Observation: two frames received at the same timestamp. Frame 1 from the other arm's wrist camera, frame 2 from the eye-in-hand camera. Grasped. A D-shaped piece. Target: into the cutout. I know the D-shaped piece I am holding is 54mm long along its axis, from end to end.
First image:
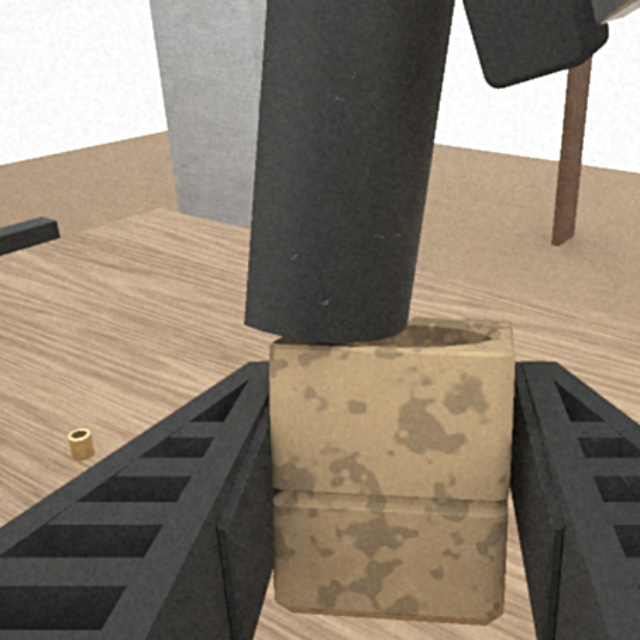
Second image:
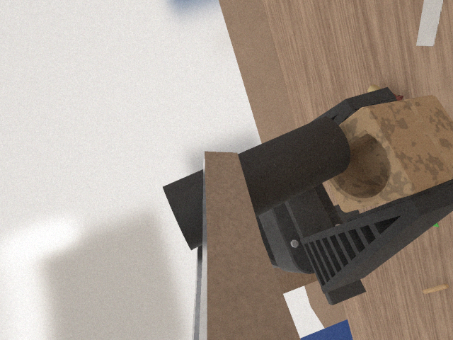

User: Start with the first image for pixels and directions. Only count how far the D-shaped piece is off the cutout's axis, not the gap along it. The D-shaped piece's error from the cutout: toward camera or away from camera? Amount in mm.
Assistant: Toward camera, 2.5 mm.

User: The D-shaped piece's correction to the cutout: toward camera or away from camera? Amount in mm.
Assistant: Away from camera, 2.5 mm.

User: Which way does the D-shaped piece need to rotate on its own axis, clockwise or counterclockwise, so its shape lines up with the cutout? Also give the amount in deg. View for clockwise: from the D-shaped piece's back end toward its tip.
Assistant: 4° clockwise

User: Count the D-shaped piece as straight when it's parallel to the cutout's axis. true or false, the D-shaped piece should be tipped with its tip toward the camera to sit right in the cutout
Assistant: true

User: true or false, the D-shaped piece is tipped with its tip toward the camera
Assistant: false

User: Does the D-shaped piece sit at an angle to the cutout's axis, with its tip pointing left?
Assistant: yes
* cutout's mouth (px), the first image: (403, 330)
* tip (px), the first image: (316, 310)
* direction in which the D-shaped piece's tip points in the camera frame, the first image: [-0.15, 0.93, 0.35]
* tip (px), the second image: (323, 145)
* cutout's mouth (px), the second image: (352, 165)
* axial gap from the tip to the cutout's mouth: 2.7 mm
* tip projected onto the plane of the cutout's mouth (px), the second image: (330, 143)
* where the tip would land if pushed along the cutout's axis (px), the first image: (316, 332)

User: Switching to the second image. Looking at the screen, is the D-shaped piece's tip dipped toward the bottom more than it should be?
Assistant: No
